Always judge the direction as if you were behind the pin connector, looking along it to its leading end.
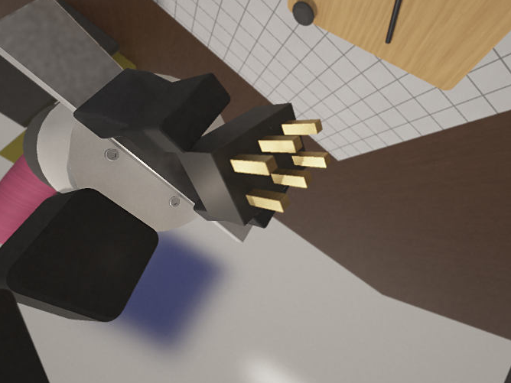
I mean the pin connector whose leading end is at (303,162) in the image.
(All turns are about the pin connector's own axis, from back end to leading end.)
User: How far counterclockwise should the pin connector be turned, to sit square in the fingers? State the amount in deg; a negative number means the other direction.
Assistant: -19.7
